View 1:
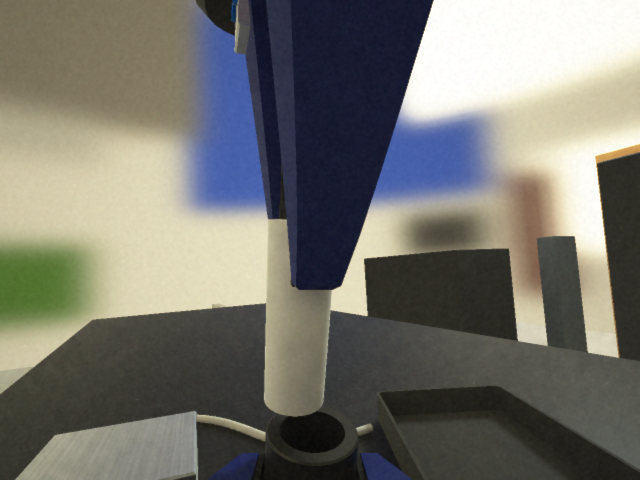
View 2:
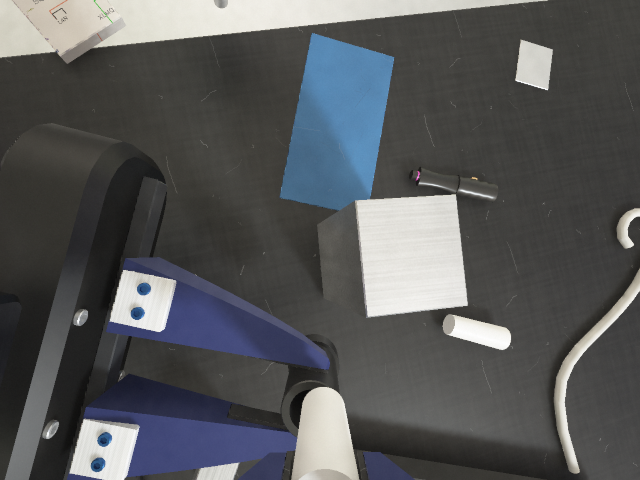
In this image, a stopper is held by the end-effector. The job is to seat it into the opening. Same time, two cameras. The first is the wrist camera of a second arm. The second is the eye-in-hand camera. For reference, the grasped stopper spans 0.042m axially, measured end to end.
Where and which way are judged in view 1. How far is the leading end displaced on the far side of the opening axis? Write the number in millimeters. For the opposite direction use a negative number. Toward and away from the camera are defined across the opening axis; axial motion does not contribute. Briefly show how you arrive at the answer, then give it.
View 1: leading end at (293, 398), opening at (312, 429)
View 2: leading end at (323, 408), opening at (311, 411)
Let g be the gap along the axis, d the offset away from view 1's camera, and s the offset to the right in view 1
s ≈ -4.7 mm
In view 1 it looks 6.2 mm out along the axis: 0.83 g + 0.56 d + 0.02 s = 6.2
In view 2 it looks 4.0 mm across the axis (right is positive): 0.98 d - 0.19 s = 4.0
Solving: g = 5.4 mm, d = 3.2 mm
Answer: +3.2
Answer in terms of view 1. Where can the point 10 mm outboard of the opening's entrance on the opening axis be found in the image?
(314, 388)
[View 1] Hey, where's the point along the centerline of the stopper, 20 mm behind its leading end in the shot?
(297, 316)
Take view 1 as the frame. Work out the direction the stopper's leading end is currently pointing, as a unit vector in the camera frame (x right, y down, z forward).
[-0.05, 0.99, 0.10]
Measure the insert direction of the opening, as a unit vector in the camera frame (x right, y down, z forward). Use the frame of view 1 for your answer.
[-0.05, 0.99, 0.10]
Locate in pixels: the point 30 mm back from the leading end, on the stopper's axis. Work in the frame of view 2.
(324, 468)
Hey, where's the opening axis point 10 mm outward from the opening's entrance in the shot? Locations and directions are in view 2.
(310, 426)
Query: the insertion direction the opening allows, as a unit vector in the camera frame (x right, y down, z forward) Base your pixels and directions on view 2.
[0.03, 0.00, 1.00]
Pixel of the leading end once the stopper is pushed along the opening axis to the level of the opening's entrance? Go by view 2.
(323, 400)
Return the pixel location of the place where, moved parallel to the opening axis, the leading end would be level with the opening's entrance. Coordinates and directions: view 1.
(292, 420)
